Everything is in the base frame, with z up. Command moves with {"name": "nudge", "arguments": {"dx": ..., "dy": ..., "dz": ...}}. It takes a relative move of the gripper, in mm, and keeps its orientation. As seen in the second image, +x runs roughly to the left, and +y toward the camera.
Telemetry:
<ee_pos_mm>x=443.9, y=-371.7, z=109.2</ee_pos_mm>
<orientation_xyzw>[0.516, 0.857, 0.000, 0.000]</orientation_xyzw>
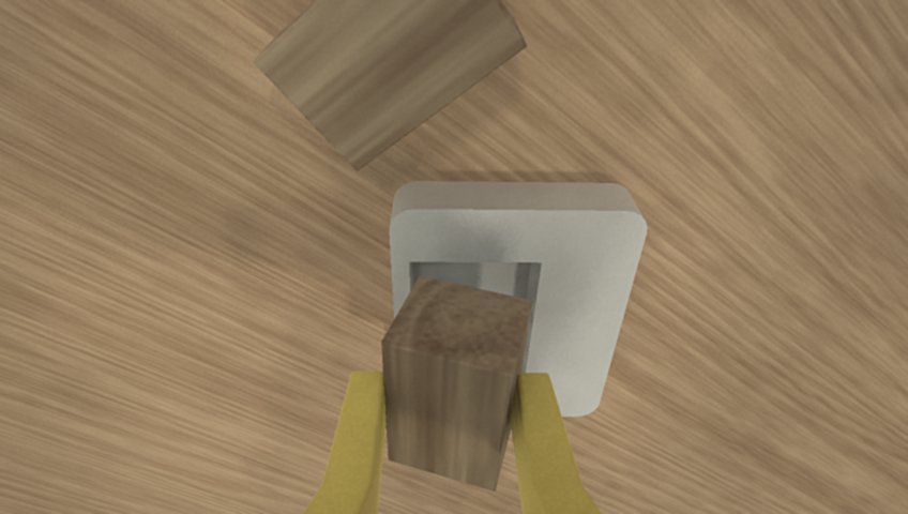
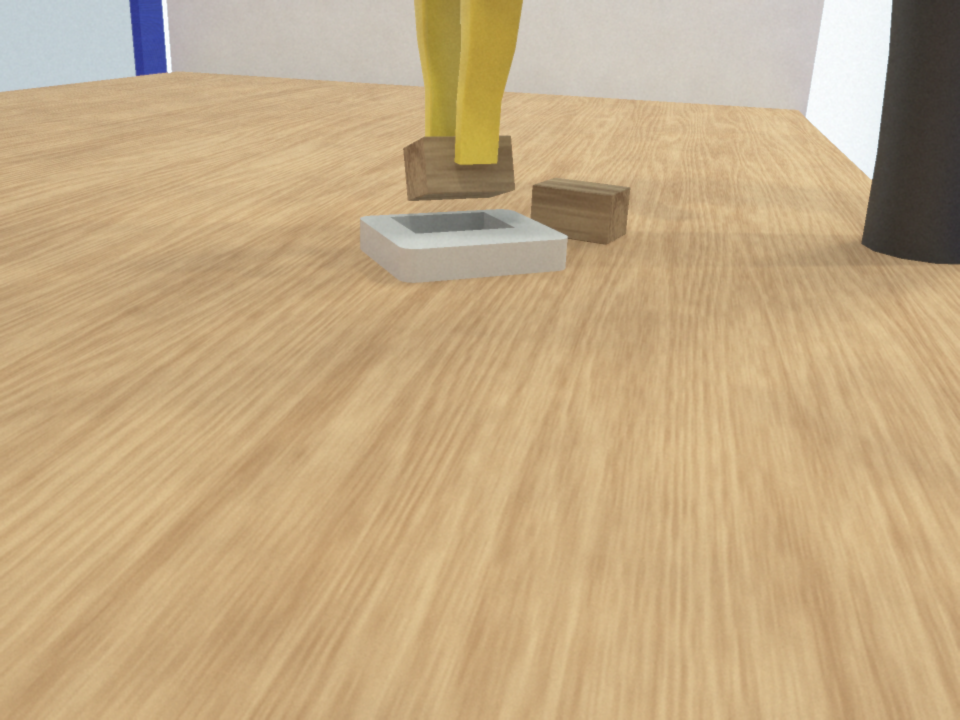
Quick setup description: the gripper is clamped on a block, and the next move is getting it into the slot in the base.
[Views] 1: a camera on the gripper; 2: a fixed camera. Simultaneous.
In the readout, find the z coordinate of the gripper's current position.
109.2 mm
